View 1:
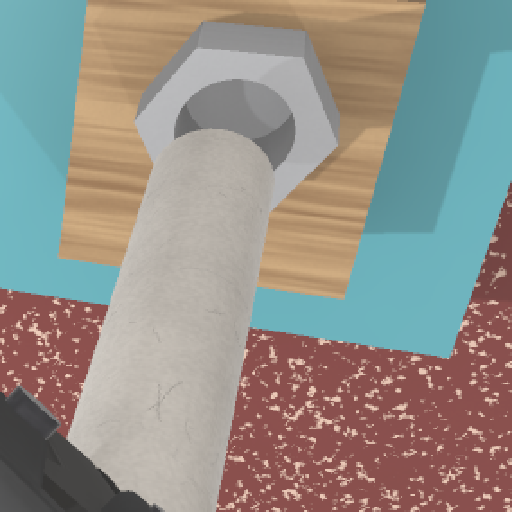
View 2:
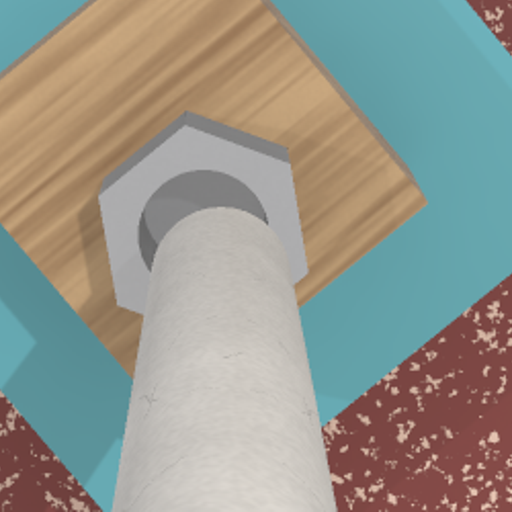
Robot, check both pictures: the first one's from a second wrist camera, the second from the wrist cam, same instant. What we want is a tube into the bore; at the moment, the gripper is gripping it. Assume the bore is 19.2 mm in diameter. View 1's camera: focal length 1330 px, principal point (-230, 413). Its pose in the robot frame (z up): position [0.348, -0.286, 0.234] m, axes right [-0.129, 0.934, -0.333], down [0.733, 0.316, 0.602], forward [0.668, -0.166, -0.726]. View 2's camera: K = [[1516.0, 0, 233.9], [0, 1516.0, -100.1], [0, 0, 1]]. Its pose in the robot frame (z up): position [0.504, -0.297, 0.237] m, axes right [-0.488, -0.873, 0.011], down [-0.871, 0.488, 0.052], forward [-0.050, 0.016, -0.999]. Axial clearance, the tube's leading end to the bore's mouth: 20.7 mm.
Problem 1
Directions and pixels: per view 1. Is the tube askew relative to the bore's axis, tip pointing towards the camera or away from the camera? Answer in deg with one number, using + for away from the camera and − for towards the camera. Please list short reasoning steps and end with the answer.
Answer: If it were straight, the tube would be seen about 28° from end-on
It's seen about 30° from end-on
Its back end leans 30 - 28 = 2° away from the camera, so its tip points towards the camera
Answer: -2
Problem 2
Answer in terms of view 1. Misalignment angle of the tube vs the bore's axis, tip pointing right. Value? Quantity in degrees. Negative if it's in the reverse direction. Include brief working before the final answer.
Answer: Tip at (211, 182)
50 mm back along its center line: (163, 375)
If it were straight, that would be at (175, 368)
The difference has a component of 10.5 px left
At about 8.09 px/mm, that's 10.5 / 8.09 = 1.3 mm
Its back end leans asin(1.3 / 50) = 1° that way, so its tip points right
Answer: +1
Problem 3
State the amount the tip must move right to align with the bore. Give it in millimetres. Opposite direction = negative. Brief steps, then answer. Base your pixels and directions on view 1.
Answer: Tip at (211, 182), bore at (233, 133)
Gap along the axis ≈ 20.7 mm
Pushed straight in, it lands at (222, 123)
Its miss has a component of 12.4 px left
Scale that way ≈ 6.27 px/mm
Offset = 12.4 / 6.27 = 2.0 mm
Answer: +2.0
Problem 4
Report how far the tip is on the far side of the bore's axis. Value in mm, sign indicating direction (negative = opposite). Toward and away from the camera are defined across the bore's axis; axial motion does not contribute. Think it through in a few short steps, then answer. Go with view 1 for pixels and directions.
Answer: View 1: tip at (211, 182), bore at (233, 133)
View 2: tip at (221, 276), bore at (203, 234)
Let g be the gap along the axis, d the offset away from view 1's camera, and s the offset to the right in view 1
s ≈ -2.0 mm
In view 1 it looks 7.8 mm out along the axis: 0.44 g + 0.9 d + 0.01 s = 7.8
In view 2 it looks 5.3 mm out along the axis: 0.27 g - 0.72 d + 0.64 s = 5.3
Solving: g = 20.6 mm, d = -1.4 mm
Answer: -1.4
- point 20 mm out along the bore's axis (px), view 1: (223, 190)
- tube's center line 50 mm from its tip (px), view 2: (222, 407)
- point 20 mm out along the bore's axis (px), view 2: (202, 275)
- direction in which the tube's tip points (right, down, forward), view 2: [-0.01, -0.01, 1.00]
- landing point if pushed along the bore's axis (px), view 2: (220, 234)
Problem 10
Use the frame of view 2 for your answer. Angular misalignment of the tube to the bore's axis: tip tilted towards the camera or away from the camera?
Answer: away
